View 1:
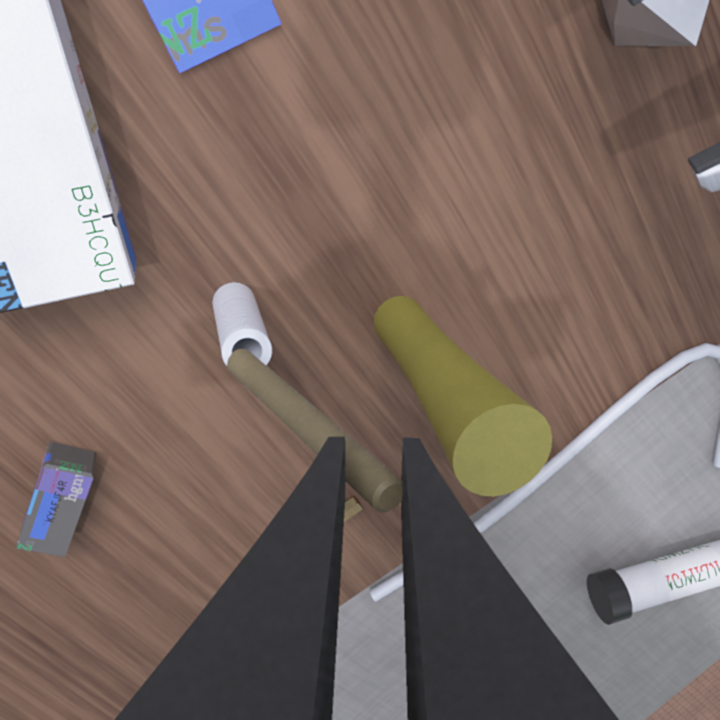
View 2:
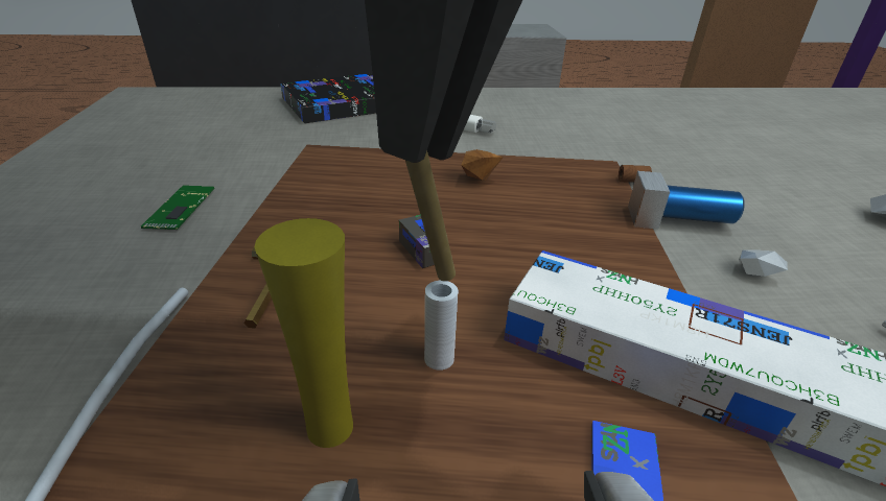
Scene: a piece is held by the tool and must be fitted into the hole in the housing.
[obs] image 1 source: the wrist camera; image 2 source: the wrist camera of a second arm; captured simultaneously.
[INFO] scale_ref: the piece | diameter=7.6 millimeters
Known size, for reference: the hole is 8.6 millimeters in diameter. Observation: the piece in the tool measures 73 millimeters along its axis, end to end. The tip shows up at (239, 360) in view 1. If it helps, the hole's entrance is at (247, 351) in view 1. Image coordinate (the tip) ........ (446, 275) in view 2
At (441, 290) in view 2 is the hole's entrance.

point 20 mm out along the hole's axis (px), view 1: (255, 383)
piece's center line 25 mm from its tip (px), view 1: (280, 398)
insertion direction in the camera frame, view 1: [-0.24, -0.41, 0.88]
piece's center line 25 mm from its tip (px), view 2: (436, 234)
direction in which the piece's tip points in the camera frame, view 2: [0.16, 0.65, 0.74]
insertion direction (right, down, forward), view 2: [-0.03, 0.83, 0.56]
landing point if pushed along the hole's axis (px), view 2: (446, 287)
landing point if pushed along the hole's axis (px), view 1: (236, 351)

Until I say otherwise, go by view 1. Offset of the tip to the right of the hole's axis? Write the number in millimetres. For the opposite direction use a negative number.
-2.7

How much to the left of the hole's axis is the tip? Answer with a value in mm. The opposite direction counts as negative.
2.7

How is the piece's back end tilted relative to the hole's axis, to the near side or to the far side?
far side

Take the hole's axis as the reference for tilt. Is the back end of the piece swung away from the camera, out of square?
Yes

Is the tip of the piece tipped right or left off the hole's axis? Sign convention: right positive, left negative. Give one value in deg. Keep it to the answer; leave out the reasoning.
-18

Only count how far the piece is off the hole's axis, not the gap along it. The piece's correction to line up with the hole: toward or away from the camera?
Away

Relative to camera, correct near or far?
Far

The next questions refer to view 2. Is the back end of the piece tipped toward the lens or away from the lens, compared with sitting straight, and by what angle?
Toward the lens, 15°

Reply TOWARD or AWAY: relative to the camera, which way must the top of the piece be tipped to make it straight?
AWAY
